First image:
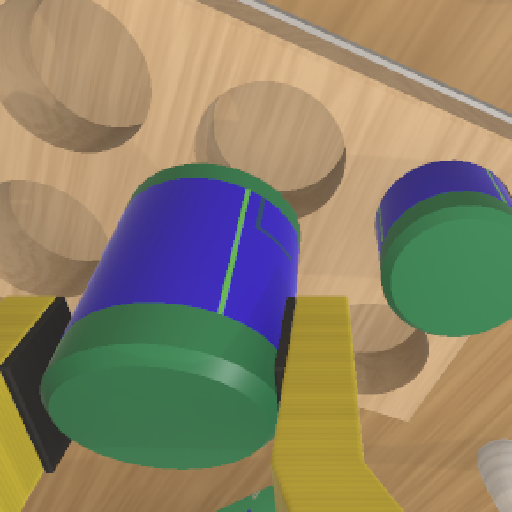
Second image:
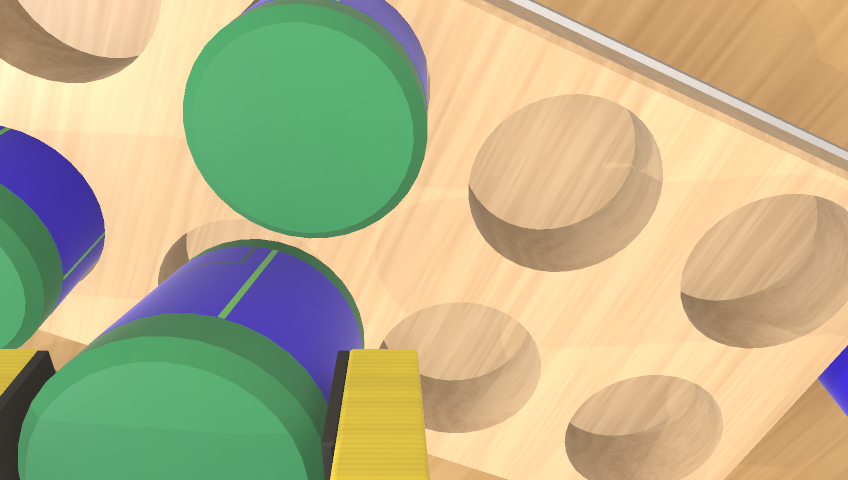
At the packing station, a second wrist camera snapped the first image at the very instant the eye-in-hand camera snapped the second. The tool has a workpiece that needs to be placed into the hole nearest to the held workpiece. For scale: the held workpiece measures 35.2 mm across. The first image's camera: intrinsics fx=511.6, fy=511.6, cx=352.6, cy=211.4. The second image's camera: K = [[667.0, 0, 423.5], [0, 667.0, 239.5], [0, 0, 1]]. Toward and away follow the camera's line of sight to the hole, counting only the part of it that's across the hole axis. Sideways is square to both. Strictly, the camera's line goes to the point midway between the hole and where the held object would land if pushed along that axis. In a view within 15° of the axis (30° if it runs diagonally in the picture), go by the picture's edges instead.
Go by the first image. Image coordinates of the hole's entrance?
(270, 156)
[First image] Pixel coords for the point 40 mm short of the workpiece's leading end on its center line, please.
(168, 405)
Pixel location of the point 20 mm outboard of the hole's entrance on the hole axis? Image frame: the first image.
(256, 193)
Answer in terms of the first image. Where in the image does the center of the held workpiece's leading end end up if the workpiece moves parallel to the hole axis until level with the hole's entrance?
(238, 182)
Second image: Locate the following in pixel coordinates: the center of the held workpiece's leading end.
(263, 334)
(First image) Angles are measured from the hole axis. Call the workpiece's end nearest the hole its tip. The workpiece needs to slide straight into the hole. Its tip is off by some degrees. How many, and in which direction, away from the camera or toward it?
11 degrees, toward the camera.
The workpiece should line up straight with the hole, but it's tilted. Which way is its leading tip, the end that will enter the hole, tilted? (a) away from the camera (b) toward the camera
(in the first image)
b
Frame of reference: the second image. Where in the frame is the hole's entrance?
(247, 298)
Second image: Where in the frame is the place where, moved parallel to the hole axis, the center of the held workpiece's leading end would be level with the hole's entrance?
(286, 269)
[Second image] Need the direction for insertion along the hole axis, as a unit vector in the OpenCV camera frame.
[0.00, -0.47, 0.88]
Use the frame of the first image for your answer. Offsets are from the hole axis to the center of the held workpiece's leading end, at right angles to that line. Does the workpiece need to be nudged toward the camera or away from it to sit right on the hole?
Toward it
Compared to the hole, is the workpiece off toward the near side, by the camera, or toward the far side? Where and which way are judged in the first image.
Toward the far side, 9.9 mm.
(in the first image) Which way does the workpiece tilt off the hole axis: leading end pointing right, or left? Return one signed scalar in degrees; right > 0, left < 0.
-6
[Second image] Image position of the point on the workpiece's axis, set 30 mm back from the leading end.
(206, 428)
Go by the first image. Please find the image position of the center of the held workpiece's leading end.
(217, 225)
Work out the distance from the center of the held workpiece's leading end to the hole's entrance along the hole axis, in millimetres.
21.7 mm
